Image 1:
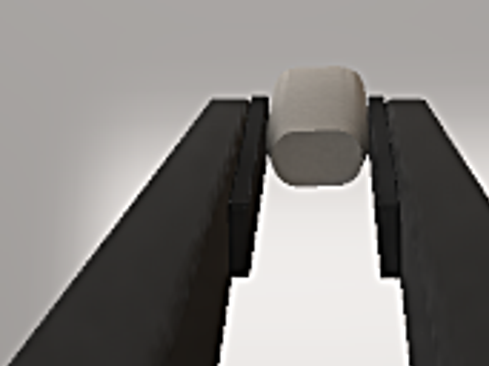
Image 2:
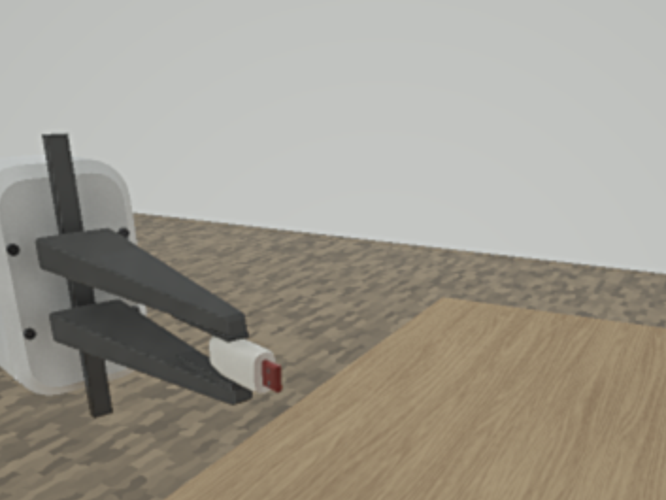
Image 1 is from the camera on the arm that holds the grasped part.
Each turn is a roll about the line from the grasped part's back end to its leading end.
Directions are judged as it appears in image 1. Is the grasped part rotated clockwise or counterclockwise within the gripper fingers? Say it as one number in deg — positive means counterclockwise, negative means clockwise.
2.0
